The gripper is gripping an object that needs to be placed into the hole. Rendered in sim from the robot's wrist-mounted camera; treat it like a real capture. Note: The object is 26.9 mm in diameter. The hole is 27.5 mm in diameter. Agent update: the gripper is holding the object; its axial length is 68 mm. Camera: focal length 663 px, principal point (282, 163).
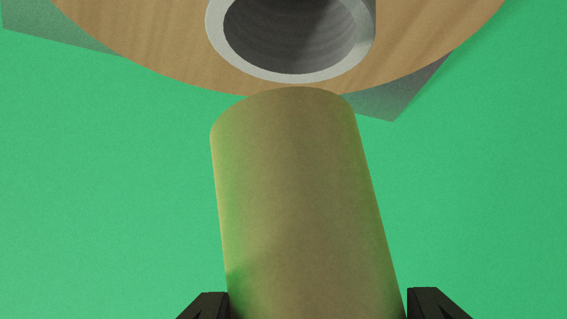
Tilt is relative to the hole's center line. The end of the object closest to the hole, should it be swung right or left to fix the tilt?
It should be swung right.

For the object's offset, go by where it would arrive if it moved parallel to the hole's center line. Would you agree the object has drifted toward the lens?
Yes

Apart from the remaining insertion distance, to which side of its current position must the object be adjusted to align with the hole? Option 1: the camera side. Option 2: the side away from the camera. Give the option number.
2

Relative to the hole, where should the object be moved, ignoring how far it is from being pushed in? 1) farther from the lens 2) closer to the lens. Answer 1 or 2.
1
